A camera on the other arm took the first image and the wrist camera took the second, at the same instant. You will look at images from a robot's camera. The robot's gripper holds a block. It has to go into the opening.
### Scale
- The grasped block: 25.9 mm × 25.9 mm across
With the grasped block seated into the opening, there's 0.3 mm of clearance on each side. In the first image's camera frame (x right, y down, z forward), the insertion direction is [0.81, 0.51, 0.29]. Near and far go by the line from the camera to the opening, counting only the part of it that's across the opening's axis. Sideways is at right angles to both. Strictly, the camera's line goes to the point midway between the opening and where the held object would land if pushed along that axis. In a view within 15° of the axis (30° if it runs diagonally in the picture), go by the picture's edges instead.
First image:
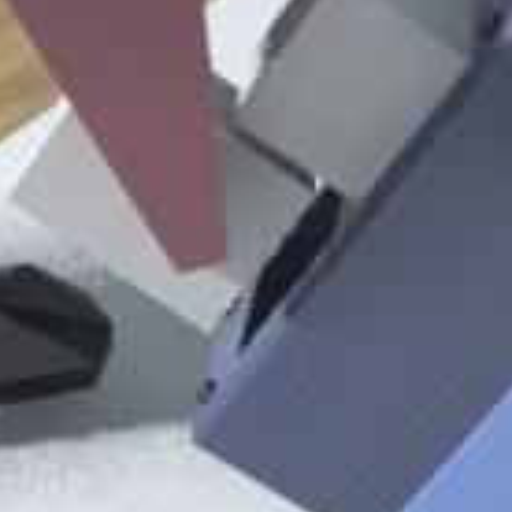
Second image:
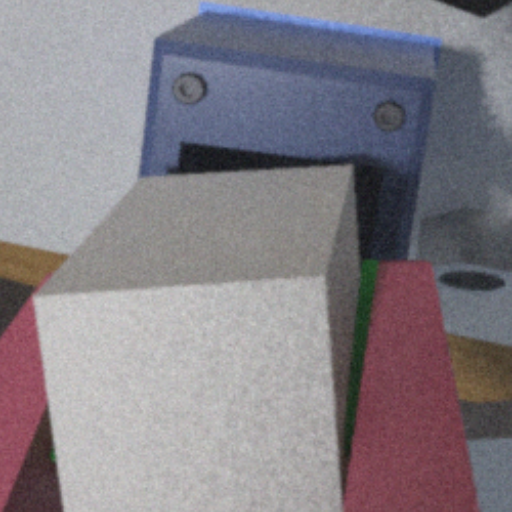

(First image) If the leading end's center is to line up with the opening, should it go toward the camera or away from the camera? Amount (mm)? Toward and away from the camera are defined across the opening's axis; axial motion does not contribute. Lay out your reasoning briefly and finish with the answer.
The first image: leading end at (262, 235), opening at (294, 254)
The second image: leading end at (257, 266), opening at (271, 249)
Let g be the gap along the axis, d the offset away from the first image's camera, and s the offset downward in the first image
s ≈ 0.1 mm
In the first image it looks 5.5 mm out along the axis: 0.98 g + 0.18 d = 5.5
In the second image it looks -0.8 mm across the axis (right is positive): 0.74 d - 0.67 s = -0.8
Solving: g = 5.8 mm, d = -1.0 mm
Answer: Away, 1.0 mm
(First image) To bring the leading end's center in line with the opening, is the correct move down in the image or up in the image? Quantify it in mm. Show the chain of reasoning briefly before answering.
Leading end at (262, 235), opening at (294, 254)
Gap along the axis ≈ 5.7 mm
Pushed straight in, it lands at (295, 256)
Its miss has a component of 1.0 px down in the image
Scale that way ≈ 6.74 px/mm
Offset = 1.0 / 6.74 = 0.1 mm
Answer: Up, 0.1 mm
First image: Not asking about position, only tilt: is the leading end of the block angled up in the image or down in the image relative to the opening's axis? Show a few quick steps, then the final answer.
Leading end at (262, 235)
30 mm back along its center line: (90, 116)
If it were straight, that would be at (86, 122)
The difference has a component of 7.1 px up in the image
At about 7.03 px/mm, that's 7.1 / 7.03 = 1.0 mm
Its back end leans asin(1.0 / 30) = 2° that way, so its leading end points down in the image
Answer: Down
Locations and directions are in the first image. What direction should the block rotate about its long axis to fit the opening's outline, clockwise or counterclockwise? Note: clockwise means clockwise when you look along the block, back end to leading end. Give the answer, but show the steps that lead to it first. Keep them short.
Across its leading end, its midline runs from (212, 301) to (314, 167)
Matched to the opening, that would run from (213, 294) to (313, 174)
So it's rolled about 12° counterclockwise
Answer: Clockwise
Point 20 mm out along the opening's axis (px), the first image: (180, 181)
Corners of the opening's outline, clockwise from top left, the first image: (352, 151), (335, 233), (234, 361), (258, 273)
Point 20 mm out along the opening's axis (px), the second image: (244, 311)
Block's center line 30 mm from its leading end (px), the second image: (204, 390)
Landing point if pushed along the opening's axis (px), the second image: (264, 250)
